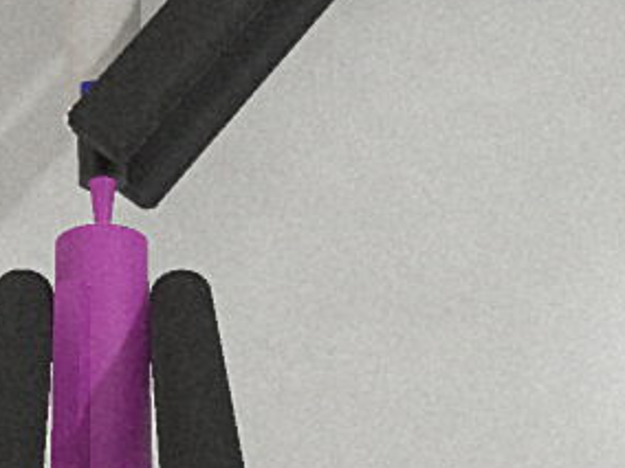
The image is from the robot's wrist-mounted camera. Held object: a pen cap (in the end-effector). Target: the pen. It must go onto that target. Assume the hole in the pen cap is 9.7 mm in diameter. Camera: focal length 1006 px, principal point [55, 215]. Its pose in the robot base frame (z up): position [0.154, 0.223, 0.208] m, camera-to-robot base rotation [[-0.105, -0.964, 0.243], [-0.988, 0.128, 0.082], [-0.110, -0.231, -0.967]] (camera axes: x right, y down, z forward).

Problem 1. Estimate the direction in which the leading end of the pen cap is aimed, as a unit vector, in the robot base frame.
[0.98, -0.10, -0.18]

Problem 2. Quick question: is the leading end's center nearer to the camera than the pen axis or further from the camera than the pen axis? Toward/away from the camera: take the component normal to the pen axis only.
nearer

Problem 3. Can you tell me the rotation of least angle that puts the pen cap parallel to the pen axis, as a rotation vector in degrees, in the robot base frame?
[0, 0, 0]

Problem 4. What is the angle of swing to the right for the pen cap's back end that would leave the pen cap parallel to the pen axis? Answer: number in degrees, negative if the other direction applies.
0

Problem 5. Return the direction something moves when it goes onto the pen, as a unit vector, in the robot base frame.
[0.98, -0.10, -0.18]
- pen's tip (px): [102, 224]
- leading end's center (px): [101, 240]
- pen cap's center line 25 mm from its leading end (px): [101, 441]
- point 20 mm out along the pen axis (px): [102, 350]
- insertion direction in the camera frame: [0.02, -0.92, 0.40]
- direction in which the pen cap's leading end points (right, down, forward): [0.02, -0.92, 0.40]
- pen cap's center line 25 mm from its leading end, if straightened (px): [101, 441]
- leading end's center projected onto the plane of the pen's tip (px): [101, 147]
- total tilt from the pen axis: 0°
